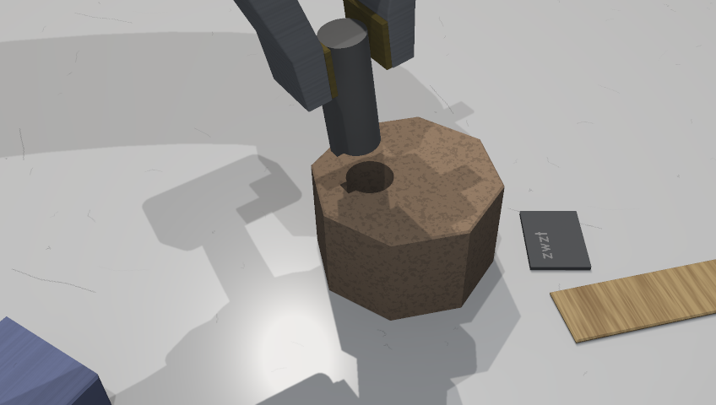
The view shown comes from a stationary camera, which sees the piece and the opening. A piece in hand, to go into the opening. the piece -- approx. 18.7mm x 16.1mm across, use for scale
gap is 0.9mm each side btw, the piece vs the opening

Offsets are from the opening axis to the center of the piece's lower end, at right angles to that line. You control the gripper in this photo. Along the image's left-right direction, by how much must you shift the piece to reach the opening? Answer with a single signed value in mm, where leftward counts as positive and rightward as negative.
-3.9 mm
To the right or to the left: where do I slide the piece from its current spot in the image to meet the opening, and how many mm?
To the right, 3.9 mm
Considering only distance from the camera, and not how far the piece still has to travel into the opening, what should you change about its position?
Move it closer to the camera
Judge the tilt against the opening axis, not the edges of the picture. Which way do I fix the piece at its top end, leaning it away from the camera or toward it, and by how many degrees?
Away from the camera, 4°
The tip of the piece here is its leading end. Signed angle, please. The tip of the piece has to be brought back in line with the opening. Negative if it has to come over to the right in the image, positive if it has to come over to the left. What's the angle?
5°
